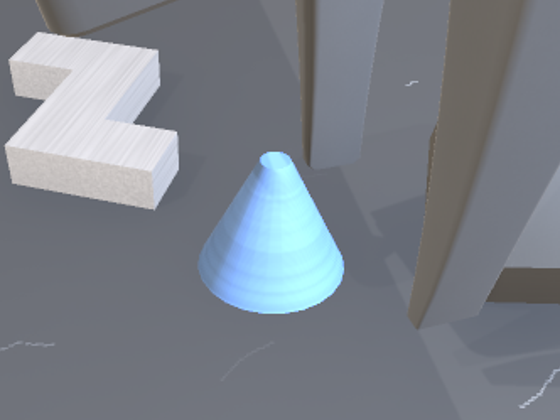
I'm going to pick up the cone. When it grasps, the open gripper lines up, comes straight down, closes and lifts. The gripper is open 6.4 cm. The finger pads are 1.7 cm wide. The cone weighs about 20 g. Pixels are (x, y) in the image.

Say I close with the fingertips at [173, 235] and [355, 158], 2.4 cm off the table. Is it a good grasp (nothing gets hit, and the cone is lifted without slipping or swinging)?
Yes
